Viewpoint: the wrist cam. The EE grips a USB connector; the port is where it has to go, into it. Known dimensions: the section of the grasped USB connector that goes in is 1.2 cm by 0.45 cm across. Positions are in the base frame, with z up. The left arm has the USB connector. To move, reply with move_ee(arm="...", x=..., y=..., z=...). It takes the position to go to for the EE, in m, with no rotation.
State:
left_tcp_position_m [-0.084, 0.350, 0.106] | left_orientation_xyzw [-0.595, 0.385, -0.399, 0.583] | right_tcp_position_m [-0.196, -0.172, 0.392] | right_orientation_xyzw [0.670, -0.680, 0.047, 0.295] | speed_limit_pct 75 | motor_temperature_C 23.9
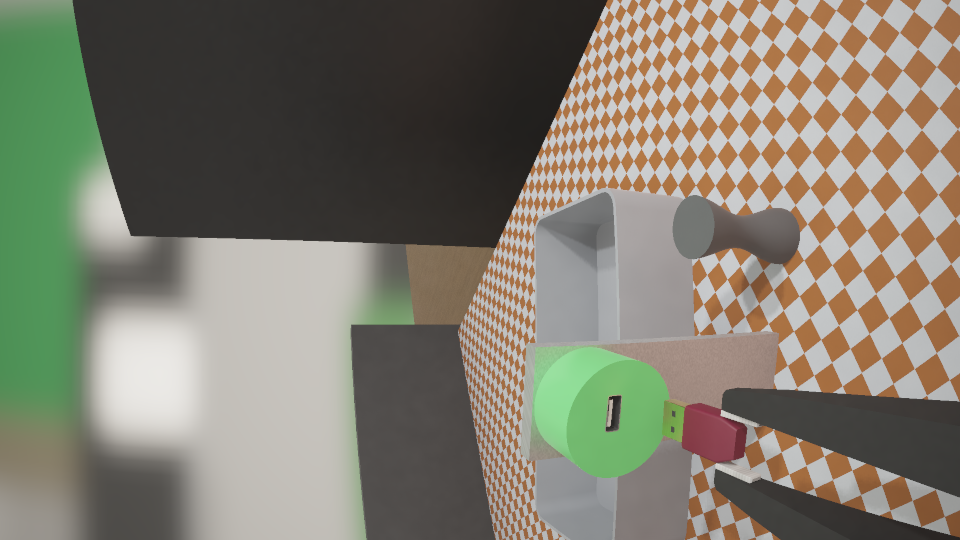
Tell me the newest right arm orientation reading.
[0.670, -0.680, 0.047, 0.295]

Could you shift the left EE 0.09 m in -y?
move_ee(arm="left", x=-0.084, y=0.260, z=0.106)
